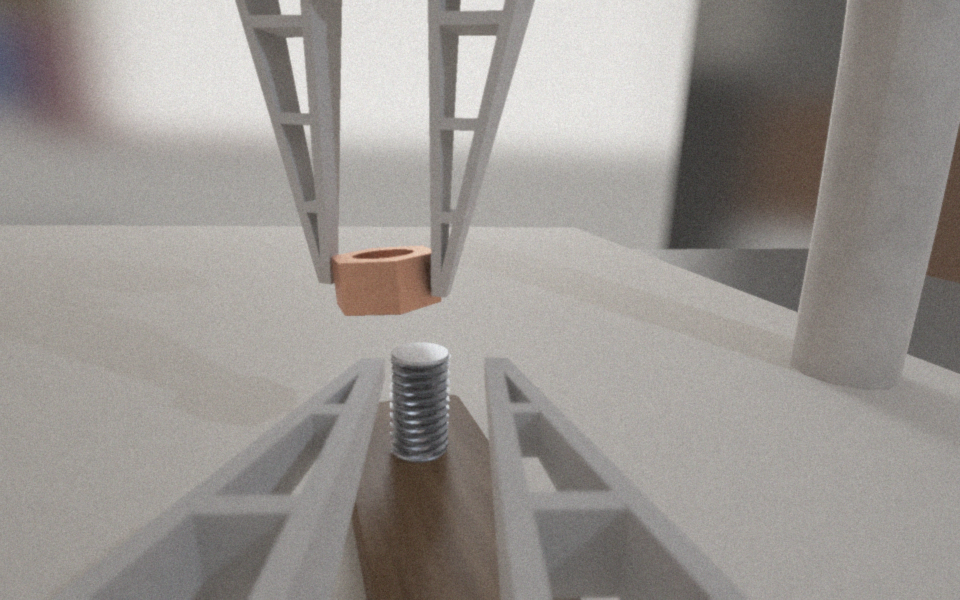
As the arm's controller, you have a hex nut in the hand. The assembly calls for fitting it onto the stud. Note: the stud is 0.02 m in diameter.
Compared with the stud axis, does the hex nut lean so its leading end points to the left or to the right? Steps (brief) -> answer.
Leading end at [388, 303]
10 mm back along its center line: [385, 274]
If it were straight, that would be at [388, 274]
The difference has a component of 3.1 px to the left
At about 3.02 px/mm, that's 3.1 / 3.02 = 1.0 mm
Its tail end leans asin(1.0 / 10) = 6° that way, so its leading end points to the right
=> right

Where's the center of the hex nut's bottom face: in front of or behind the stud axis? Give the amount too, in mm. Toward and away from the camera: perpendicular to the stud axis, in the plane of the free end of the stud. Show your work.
Leading end at [388, 303], stud at [420, 351]
Gap along the axis ≈ 12.5 mm
Pushed straight on, it lands at [388, 338]
Its miss has a component of 13.6 px away from the viewer
Scale that way ≈ 1.01 px/mm
Offset = 13.6 / 1.01 = 13.5 mm
=> behind, 13.5 mm

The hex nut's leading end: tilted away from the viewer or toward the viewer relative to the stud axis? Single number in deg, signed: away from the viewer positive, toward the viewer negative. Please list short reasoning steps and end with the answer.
Leading end at [388, 303]
10 mm back along its center line: [385, 274]
If it were straight, that would be at [388, 274]
The difference has a component of 0.3 px away from the viewer
At about 0.67 px/mm, that's 0.3 / 0.67 = 0.4 mm
Its tail end leans asin(0.4 / 10) = 2° that way, so its leading end points toward the viewer
=> -2

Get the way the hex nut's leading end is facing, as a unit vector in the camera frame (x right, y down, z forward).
[0.07, 0.97, 0.23]
